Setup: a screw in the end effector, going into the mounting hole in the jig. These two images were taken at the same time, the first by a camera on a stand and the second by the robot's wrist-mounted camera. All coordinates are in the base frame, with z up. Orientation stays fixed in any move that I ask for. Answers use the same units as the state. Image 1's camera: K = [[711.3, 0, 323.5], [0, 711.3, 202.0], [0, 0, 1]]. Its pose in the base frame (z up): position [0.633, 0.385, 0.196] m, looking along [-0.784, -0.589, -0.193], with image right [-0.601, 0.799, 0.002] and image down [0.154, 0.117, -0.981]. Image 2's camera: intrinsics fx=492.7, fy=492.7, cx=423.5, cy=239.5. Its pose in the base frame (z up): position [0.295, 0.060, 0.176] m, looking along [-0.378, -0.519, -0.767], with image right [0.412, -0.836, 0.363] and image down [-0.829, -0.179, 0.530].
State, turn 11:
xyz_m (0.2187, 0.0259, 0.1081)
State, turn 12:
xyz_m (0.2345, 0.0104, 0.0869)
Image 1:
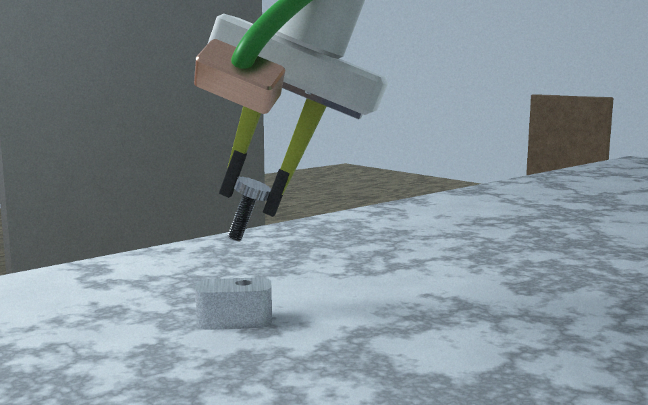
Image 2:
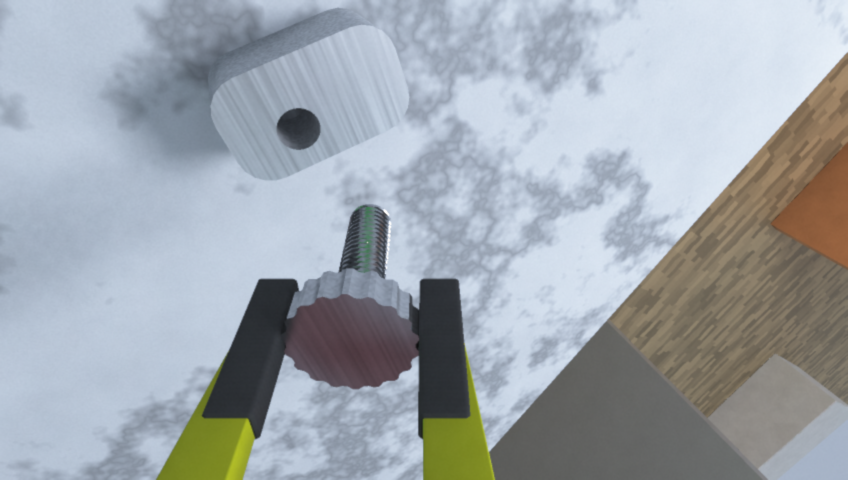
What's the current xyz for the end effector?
(0.2345, 0.0104, 0.0869)
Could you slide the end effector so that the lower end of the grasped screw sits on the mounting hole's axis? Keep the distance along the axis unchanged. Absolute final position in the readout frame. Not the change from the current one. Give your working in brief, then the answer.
Now at (0.2345, 0.0104, 0.0869)
Move by (0.0104, 0.0195, 0.0000)
x: 0.2345 + 0.0104 = 0.2449
y: 0.0104 + 0.0195 = 0.0299
z: 0.0869 + 0.0000 = 0.0869
=> (0.2449, 0.0299, 0.0869)
